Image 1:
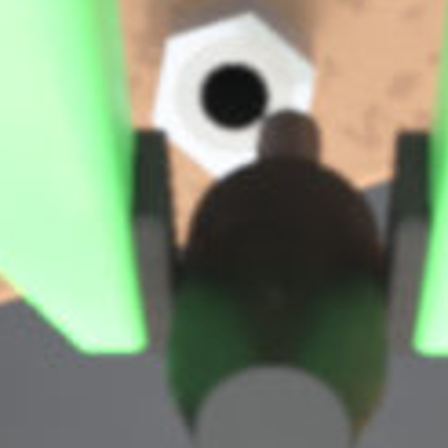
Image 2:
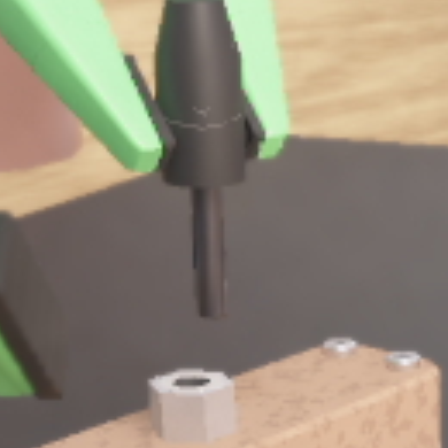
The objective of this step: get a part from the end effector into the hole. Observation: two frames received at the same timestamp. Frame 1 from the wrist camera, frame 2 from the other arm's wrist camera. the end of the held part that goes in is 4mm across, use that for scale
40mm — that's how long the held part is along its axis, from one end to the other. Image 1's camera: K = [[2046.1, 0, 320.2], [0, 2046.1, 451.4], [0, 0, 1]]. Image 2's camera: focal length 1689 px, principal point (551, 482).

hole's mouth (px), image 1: (234, 96)
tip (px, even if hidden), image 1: (289, 135)
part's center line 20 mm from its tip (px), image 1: (282, 262)
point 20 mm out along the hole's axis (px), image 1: (226, 193)
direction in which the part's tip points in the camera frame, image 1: [0.00, -0.47, 0.88]
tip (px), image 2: (212, 316)
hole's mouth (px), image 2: (191, 382)
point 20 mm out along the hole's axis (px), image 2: (180, 229)
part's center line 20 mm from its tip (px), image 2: (203, 161)
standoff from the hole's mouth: 8 mm
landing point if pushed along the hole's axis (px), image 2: (216, 377)
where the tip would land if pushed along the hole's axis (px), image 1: (289, 98)
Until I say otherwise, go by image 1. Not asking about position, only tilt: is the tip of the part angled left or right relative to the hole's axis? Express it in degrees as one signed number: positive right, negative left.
1.0
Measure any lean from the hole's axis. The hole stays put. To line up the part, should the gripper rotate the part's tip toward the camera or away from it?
Rotate the tip 2.9° away from the camera.
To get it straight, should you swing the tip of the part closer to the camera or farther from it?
farther
